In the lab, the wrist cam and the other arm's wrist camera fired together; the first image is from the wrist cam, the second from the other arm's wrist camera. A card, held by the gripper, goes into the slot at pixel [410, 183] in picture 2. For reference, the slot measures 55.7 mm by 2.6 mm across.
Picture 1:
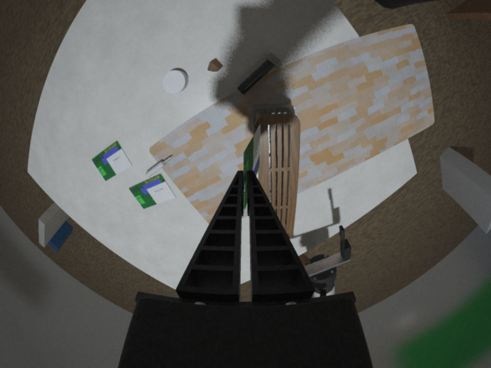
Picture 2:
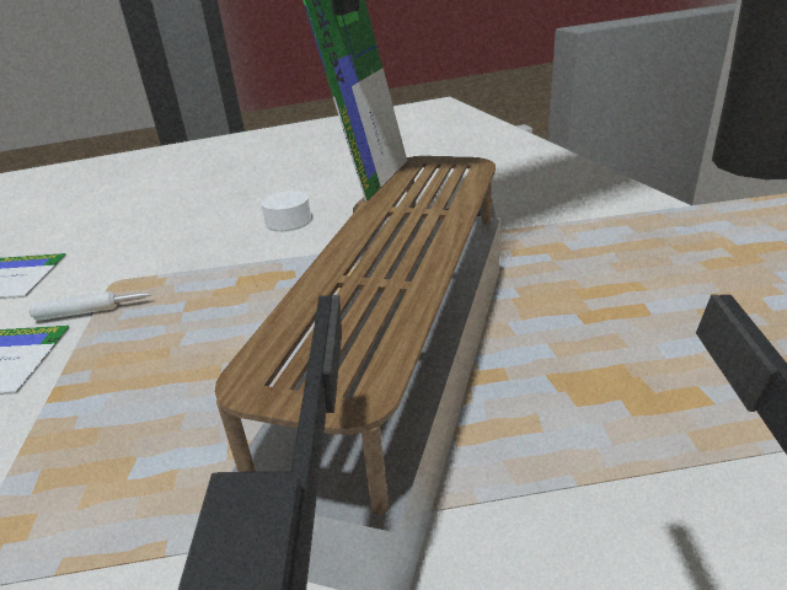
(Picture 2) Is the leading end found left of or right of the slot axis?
Left

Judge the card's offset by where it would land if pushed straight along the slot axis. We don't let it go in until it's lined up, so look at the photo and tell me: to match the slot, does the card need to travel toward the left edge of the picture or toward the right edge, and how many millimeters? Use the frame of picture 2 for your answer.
Toward the right edge, 10.9 mm

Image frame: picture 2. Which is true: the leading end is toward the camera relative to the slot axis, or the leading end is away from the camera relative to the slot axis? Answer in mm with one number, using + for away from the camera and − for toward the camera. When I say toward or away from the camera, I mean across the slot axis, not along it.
6.1

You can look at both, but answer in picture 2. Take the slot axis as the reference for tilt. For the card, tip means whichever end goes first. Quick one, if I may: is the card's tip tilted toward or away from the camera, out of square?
Toward

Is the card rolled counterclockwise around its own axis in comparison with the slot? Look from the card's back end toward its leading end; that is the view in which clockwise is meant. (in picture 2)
No

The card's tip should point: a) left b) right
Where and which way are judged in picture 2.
a

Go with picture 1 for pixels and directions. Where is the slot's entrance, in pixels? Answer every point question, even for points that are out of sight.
[270, 147]

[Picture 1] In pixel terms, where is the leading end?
[259, 146]

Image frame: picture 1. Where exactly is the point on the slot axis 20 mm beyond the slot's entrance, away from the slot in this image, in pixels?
[272, 154]

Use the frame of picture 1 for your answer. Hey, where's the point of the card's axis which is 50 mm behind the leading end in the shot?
[252, 164]

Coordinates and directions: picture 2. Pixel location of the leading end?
[388, 179]

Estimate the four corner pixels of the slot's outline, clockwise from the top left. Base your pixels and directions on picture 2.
[422, 163], [427, 163], [397, 207], [391, 206]

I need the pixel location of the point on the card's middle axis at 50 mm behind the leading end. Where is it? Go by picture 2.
[358, 75]

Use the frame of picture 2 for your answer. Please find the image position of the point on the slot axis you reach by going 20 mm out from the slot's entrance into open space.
[408, 142]

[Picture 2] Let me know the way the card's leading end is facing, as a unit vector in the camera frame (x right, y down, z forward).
[0.26, 0.85, 0.45]

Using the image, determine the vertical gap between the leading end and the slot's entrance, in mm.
0.4 mm

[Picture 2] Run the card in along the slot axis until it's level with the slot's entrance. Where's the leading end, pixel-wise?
[388, 180]

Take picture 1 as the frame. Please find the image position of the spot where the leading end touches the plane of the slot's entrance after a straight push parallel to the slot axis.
[259, 146]

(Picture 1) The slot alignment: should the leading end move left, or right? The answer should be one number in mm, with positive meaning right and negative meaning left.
11.6

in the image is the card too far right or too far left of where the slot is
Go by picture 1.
too far left
